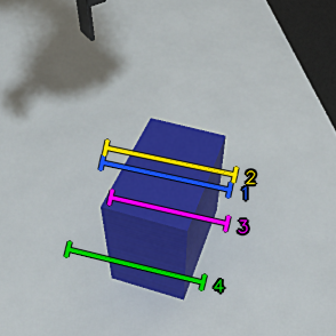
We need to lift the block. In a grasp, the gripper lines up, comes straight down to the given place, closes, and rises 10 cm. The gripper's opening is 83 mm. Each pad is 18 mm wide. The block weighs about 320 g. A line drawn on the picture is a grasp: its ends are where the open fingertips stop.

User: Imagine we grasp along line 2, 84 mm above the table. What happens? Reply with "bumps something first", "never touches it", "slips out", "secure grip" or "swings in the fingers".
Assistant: never touches it
